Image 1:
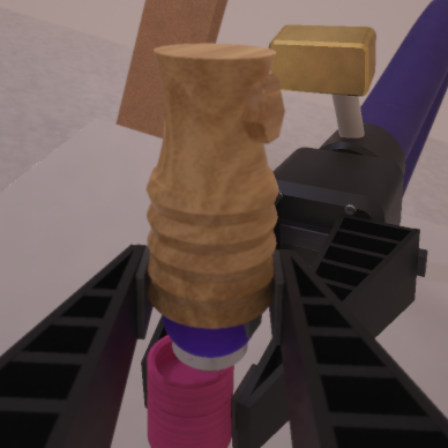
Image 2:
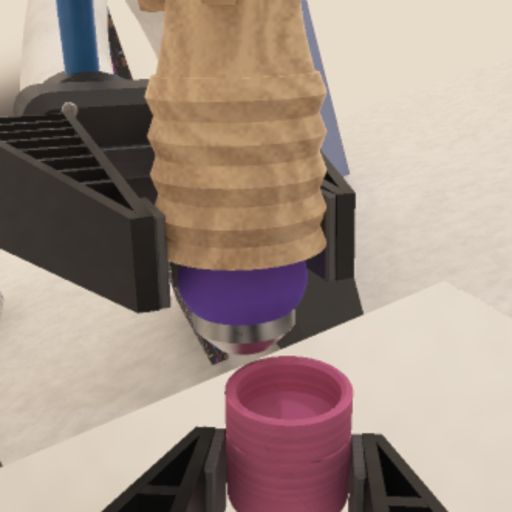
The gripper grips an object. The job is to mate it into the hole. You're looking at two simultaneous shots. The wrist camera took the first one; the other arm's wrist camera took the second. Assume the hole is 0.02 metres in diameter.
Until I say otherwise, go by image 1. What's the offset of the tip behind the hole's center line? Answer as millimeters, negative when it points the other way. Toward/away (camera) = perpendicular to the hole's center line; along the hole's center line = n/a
-9
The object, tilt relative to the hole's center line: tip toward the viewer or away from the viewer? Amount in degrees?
away, 3°
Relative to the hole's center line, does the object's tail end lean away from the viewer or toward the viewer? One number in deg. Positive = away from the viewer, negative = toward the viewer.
-3
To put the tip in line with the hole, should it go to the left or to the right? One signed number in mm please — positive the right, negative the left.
-5
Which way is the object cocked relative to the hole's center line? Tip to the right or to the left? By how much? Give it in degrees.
0°
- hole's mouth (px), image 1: [190, 356]
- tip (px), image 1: [209, 357]
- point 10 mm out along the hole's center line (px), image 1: [191, 323]
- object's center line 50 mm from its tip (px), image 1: [212, 176]
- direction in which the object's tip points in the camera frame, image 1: [-0.02, 0.98, 0.22]
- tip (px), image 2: [244, 342]
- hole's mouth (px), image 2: [288, 386]
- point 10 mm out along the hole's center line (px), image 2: [289, 339]
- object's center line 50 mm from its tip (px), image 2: [235, 79]
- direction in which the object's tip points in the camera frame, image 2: [0.02, 0.96, 0.29]
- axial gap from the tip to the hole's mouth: 6 mm
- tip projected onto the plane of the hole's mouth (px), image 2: [245, 370]
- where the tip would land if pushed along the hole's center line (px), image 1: [209, 378]
